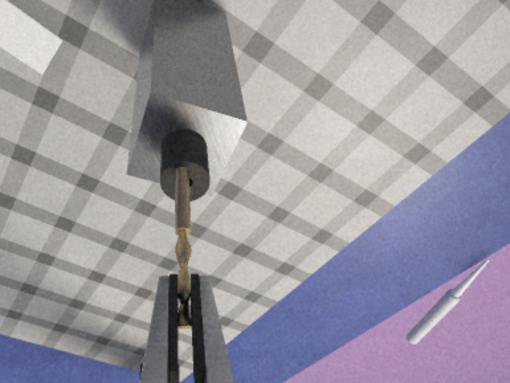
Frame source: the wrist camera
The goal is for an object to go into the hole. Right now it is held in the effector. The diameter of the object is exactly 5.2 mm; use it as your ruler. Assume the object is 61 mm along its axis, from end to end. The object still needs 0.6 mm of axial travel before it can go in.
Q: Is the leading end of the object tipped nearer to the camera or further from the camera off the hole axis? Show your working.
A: If it were straight, the object would be seen about 36° from end-on
It's seen about 48° from end-on
Its tail end leans 48 - 36 = 12° further from the camera, so its leading end points nearer to the camera
Answer: nearer

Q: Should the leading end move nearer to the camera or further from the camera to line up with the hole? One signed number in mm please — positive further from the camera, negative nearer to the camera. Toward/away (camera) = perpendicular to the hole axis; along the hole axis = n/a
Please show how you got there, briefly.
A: Leading end at (181, 170), hole at (185, 182)
Gap along the axis ≈ 0.6 mm
Pushed straight in, it lands at (181, 169)
Its miss has a component of 12.9 px nearer to the camera
Scale that way ≈ 2.23 px/mm
Offset = 12.9 / 2.23 = 5.8 mm
Answer: 5.8

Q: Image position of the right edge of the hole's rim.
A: (192, 182)

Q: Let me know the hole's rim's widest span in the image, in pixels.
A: 15

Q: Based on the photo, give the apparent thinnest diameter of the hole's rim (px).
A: 12

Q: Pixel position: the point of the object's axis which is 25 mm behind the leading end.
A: (183, 227)

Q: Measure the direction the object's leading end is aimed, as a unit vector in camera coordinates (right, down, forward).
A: [-0.02, -0.87, 0.50]

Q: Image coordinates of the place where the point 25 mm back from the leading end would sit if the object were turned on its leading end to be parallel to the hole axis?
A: (183, 217)
